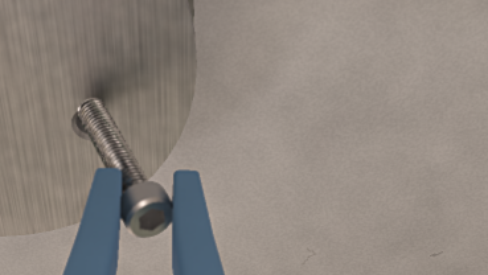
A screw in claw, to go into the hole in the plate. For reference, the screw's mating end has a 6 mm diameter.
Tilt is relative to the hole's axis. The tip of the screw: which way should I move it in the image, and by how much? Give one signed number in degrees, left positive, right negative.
-21°
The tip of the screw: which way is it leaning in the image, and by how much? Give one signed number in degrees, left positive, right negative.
21°
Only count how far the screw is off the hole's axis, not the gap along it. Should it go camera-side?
No.
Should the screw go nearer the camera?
No
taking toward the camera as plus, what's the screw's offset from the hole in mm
+5.6 mm
